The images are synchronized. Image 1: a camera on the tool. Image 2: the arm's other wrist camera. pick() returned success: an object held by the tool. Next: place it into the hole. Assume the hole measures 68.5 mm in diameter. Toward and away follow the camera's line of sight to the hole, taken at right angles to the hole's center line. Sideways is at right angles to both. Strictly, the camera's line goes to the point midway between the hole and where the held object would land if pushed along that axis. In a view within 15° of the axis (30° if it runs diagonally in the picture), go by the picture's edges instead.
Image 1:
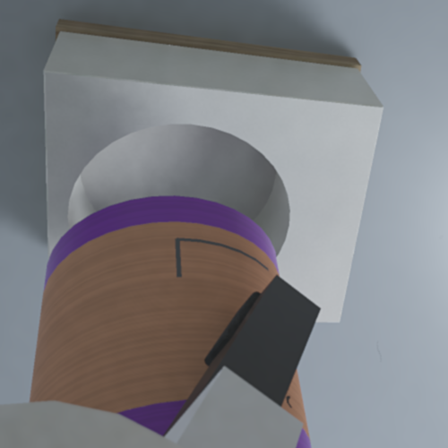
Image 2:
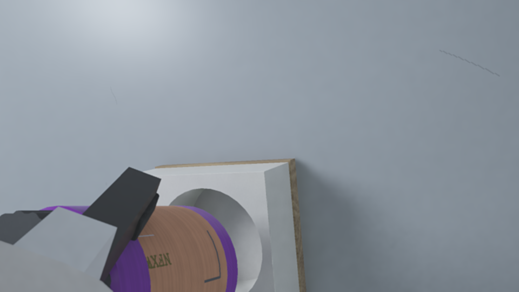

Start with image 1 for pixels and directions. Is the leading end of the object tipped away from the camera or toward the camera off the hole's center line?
Toward
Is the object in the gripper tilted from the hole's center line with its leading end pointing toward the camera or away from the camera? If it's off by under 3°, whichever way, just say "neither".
Toward
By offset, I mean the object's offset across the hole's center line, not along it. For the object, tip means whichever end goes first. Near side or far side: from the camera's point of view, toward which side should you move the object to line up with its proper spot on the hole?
Far side
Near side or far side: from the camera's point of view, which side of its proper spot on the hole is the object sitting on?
Near side
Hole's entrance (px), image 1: (184, 221)
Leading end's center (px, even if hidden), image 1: (167, 271)
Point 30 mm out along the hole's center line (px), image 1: (187, 272)
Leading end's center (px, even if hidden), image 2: (186, 267)
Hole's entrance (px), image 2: (207, 246)
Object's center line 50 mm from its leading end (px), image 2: (113, 283)
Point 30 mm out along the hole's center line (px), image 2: (178, 264)
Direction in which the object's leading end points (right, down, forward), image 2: [0.43, 0.13, 0.89]
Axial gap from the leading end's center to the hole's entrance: 30.9 mm
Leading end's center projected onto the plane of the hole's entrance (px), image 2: (215, 248)
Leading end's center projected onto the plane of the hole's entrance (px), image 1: (167, 218)
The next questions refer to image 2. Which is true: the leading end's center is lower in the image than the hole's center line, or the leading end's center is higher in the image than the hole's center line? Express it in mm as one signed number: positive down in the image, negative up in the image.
3.3
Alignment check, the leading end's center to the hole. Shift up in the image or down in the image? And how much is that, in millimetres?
Up, 3.3 mm
